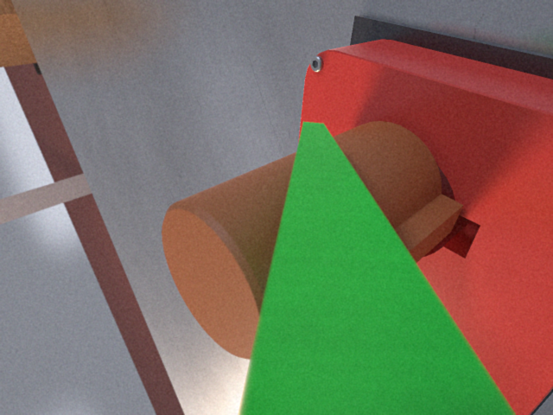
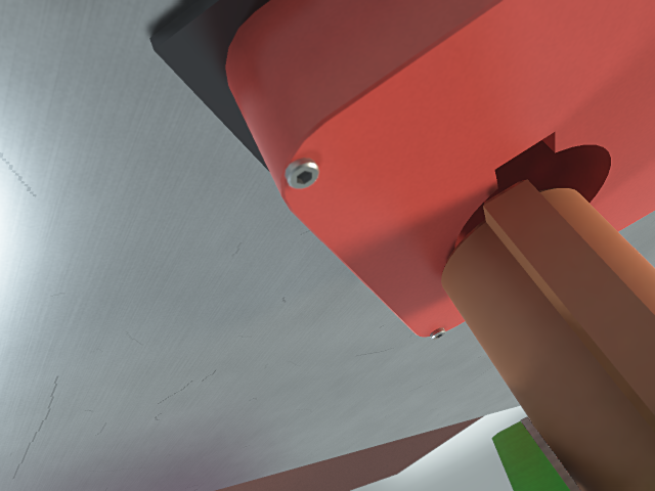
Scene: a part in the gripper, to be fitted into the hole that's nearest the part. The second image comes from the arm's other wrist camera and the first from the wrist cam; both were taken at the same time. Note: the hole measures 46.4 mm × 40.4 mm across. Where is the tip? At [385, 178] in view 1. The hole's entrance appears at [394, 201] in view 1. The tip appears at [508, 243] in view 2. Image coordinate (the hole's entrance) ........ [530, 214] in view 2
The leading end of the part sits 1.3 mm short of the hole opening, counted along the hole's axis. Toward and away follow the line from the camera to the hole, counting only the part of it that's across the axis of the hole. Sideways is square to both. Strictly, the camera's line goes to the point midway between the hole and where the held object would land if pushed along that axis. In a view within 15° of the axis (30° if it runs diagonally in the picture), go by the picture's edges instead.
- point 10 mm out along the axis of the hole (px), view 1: [376, 213]
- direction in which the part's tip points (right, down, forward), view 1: [0.72, -0.37, 0.59]
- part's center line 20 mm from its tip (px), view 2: [562, 310]
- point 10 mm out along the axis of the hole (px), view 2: [558, 246]
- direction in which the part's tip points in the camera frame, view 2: [-0.38, -0.74, 0.56]
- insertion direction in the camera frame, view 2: [-0.38, -0.74, 0.55]
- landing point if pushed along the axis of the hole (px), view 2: [504, 239]
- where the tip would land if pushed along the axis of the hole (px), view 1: [388, 177]
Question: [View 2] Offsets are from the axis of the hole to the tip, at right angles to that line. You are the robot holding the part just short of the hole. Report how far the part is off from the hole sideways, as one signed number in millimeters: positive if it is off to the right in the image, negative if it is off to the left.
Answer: -8.0 mm
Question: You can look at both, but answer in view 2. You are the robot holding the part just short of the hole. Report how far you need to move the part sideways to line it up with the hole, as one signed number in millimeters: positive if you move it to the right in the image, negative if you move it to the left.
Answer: +8.0 mm
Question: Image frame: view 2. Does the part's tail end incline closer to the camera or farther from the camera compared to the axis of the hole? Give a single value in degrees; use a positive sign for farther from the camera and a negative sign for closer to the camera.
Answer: 0
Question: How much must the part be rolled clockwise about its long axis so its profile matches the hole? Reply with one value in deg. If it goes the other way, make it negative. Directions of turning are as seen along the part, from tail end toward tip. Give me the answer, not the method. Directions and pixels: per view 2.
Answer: -2
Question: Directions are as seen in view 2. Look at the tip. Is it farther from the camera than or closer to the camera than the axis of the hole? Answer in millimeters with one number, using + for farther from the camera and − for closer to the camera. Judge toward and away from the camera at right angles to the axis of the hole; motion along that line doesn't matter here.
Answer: 2.7
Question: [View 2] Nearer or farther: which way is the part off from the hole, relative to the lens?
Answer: Farther
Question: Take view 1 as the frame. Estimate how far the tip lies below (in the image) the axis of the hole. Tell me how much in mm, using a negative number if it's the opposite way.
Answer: -7.8
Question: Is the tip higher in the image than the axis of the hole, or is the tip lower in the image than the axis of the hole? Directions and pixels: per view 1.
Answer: higher
